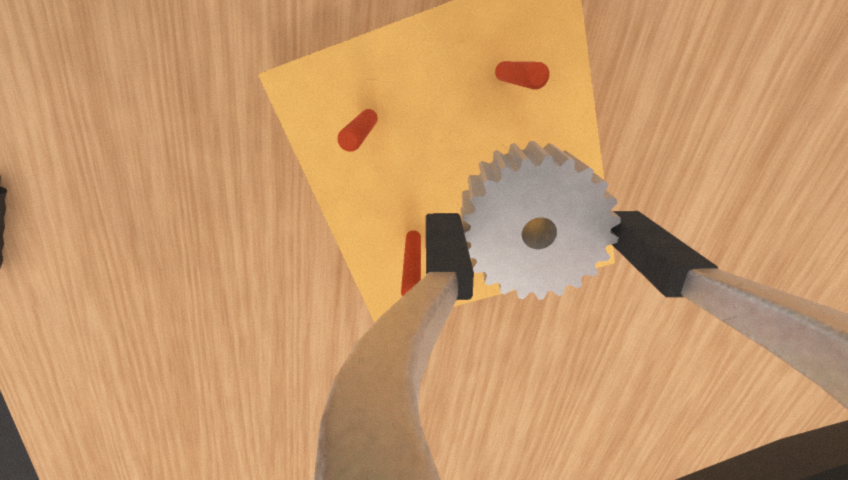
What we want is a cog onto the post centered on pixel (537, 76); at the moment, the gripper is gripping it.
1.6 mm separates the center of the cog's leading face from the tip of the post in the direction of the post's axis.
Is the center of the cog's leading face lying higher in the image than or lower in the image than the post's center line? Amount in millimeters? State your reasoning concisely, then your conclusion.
Leading end at (524, 206), post at (537, 76)
Gap along the axis ≈ 1.6 mm
Pushed straight on, it lands at (523, 204)
Its miss has a component of 128.9 px down in the image
Scale that way ≈ 3.69 px/mm
Offset = 128.9 / 3.69 = 34.9 mm
=> Lower, 34.9 mm
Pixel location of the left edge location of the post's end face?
(528, 76)
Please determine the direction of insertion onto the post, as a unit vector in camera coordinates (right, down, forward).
[0.00, -0.43, 0.90]
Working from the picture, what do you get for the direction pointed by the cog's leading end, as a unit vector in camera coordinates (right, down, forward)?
[0.07, -0.40, 0.91]
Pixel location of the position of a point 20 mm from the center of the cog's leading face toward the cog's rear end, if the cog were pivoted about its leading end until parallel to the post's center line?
(544, 235)
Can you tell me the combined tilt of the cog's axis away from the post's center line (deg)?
5 degrees
